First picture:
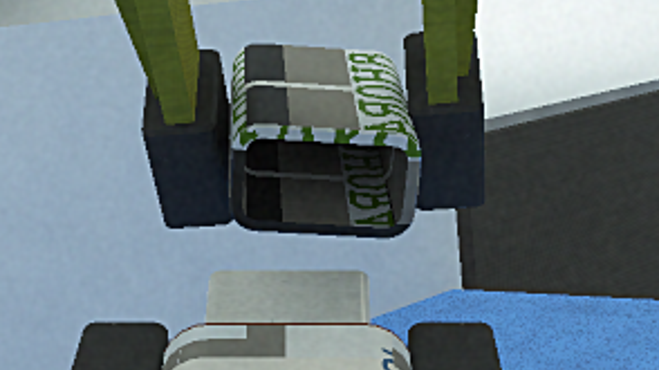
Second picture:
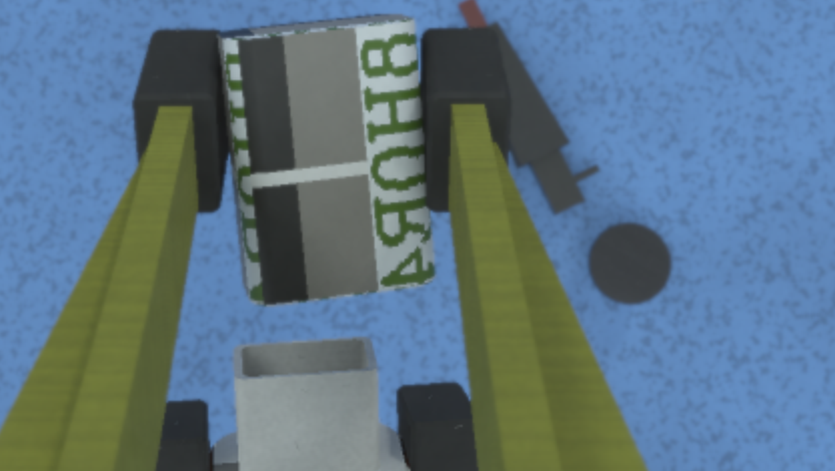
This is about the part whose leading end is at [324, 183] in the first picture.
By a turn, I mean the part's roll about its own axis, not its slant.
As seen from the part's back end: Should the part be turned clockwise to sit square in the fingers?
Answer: yes
